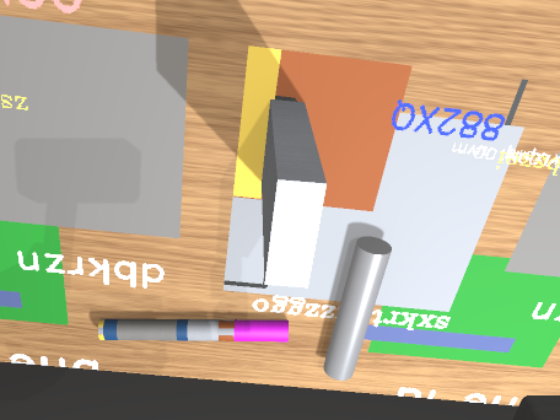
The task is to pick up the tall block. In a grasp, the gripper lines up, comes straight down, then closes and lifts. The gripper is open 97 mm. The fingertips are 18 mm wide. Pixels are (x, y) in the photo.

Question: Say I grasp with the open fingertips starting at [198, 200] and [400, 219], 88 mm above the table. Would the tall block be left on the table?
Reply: No
